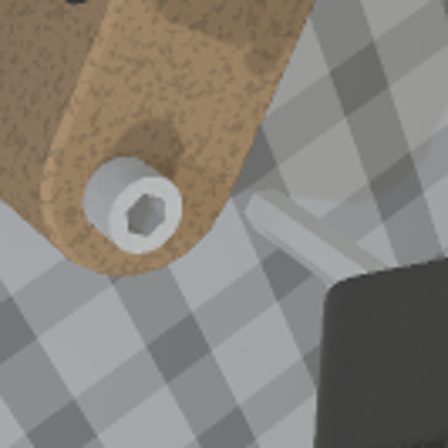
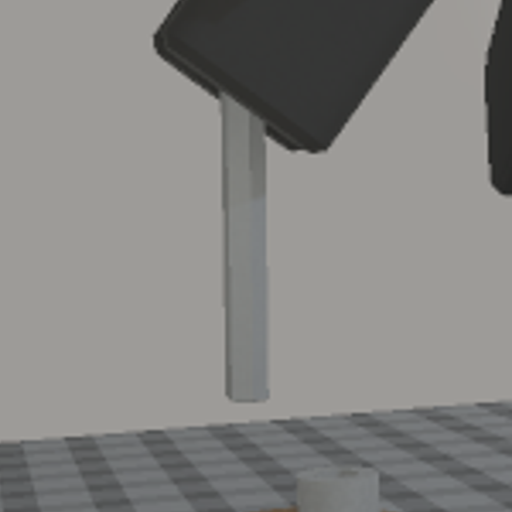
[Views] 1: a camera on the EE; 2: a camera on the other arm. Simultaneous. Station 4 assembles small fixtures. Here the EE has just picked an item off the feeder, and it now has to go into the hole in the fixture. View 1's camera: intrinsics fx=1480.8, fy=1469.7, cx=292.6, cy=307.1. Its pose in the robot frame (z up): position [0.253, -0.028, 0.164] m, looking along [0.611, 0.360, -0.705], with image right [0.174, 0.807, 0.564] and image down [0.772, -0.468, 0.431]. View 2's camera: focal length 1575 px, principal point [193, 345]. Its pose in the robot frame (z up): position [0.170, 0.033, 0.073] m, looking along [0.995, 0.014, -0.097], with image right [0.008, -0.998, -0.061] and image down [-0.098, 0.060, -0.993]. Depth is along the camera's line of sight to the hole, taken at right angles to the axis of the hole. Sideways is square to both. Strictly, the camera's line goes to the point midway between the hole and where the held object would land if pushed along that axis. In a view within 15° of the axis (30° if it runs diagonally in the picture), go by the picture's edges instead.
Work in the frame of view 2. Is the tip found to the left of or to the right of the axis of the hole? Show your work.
Tip at [247, 399], hole at [337, 473]
Gap along the axis ≈ 8.6 mm
Pushed straight in, it lands at [252, 478]
Its miss has a component of 85.2 px to the left
Scale that way ≈ 9.25 px/mm
Offset = 85.2 / 9.25 = 9.2 mm
Answer: left
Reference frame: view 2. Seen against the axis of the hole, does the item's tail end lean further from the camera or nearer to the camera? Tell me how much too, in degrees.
nearer, 2 degrees
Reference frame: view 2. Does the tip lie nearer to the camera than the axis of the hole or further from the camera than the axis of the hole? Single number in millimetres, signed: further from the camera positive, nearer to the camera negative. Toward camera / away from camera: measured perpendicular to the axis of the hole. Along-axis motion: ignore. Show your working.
View 2: tip at [247, 399], hole at [337, 473]
View 1: tip at [262, 207], hole at [146, 215]
Let g be the gap along the axis, d the offset away from view 2's camera, and s the offset to the right in view 2
s ≈ -9.2 mm
In view 2 it looks 8.3 mm out along the axis: 0.98 g + 0.18 d = 8.3
In view 1 it looks 8.9 mm out along the axis: 0.62 g + 0.66 d - 0.42 s = 8.9
Solving: g = 8.5 mm, d = -0.4 mm
Answer: -0.4
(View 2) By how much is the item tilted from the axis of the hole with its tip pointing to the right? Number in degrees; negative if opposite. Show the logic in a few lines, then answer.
Tip at [247, 399]
30 mm back along its center line: [242, 118]
If it were straight, that would be at [231, 119]
The difference has a component of 12.2 px to the right
At about 9.49 px/mm, that's 12.2 / 9.49 = 1.3 mm
Its tail end leans asin(1.3 / 30) = 2° that way, so its tip points to the left
Answer: -2
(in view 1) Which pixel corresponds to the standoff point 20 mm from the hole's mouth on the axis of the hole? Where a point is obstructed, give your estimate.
[249, 295]
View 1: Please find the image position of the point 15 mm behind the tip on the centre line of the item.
[341, 263]
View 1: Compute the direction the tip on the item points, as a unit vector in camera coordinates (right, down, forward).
[-0.52, -0.41, 0.75]
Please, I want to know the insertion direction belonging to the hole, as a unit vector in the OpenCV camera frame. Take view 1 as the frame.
[-0.56, -0.43, 0.70]
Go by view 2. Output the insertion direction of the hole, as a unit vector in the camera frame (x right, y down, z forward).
[0.06, 0.99, 0.10]
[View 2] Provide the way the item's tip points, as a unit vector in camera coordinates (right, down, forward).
[0.02, 0.99, 0.14]
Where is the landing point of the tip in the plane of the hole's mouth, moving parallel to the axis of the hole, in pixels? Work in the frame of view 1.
[218, 176]
